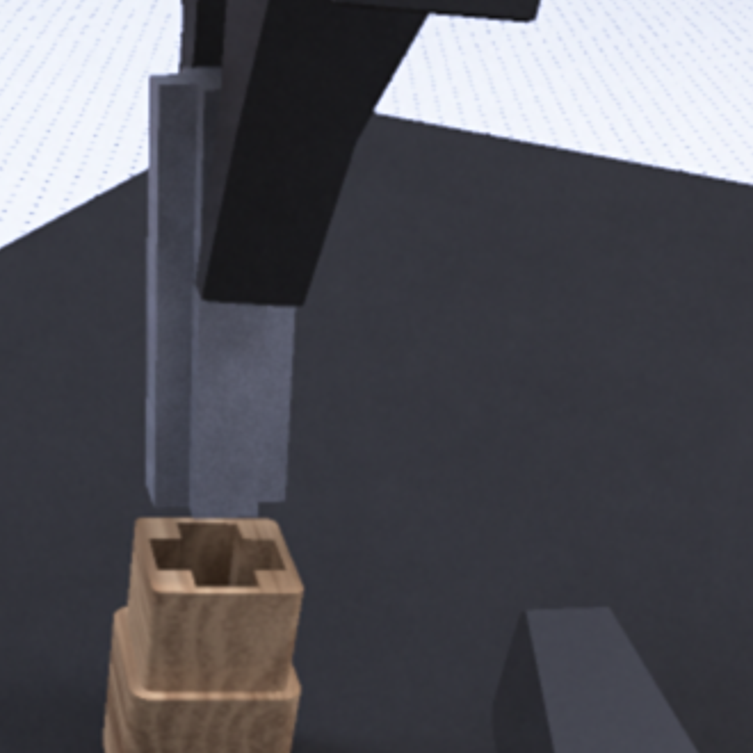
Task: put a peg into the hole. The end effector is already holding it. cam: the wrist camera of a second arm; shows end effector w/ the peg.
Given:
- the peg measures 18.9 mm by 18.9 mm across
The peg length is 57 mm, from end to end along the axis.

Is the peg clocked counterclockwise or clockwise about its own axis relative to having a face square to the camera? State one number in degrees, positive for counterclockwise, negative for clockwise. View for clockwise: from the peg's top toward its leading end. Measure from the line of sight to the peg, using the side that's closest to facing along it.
10
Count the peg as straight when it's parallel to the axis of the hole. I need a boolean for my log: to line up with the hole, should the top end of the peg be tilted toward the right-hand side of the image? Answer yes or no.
yes
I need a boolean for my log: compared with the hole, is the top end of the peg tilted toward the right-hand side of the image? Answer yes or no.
no
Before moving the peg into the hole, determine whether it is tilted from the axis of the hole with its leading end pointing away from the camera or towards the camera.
Towards
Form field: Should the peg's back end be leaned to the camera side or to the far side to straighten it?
The back end should be leaned 5° to the camera side.
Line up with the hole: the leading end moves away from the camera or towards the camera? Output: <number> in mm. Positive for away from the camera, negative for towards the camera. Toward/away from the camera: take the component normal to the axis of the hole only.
0
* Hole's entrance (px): (217, 554)
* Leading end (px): (214, 492)
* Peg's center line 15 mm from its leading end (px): (217, 393)
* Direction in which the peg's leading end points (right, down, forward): [0.01, 0.88, 0.48]
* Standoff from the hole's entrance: 10 mm
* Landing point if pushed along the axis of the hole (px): (206, 554)
